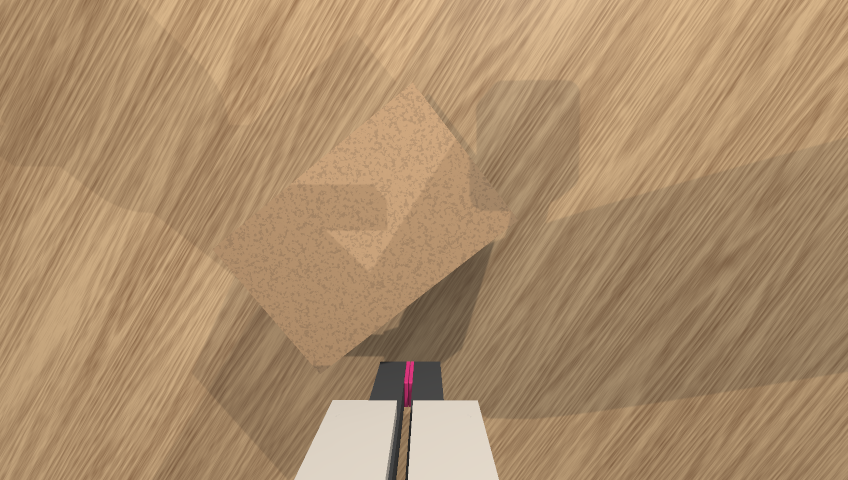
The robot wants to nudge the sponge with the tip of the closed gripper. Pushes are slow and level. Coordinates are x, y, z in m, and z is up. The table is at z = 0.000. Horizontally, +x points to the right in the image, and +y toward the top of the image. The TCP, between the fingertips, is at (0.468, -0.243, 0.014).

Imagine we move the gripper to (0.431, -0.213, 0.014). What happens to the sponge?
It slides, and turns clockwise by about 25° (seen from above).
